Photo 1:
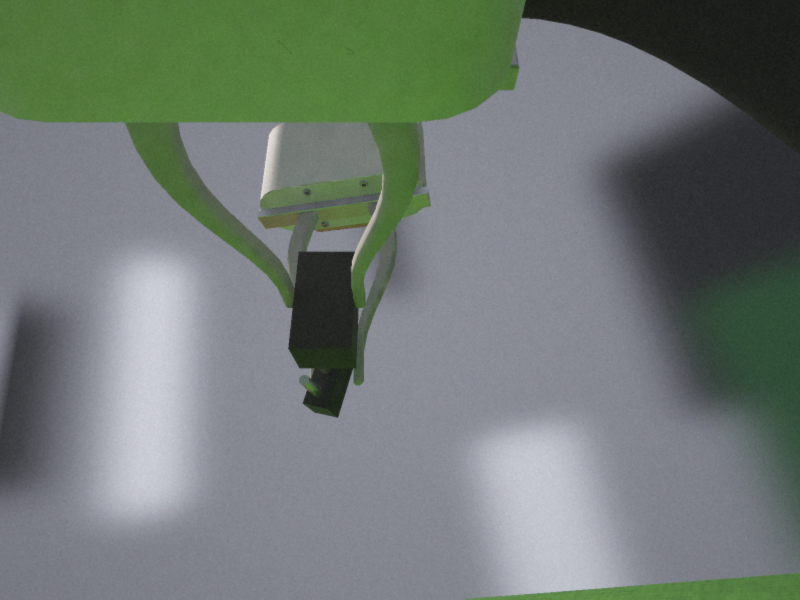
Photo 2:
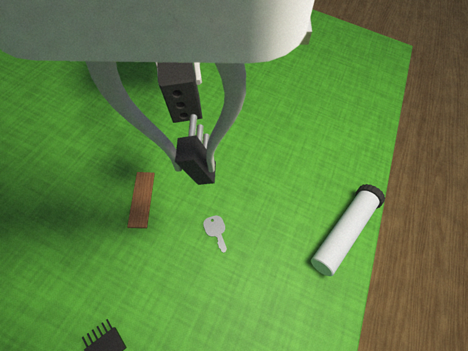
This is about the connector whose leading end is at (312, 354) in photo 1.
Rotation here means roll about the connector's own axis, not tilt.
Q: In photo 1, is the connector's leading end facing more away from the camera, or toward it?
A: toward
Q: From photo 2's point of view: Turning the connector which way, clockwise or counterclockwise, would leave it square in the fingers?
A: clockwise
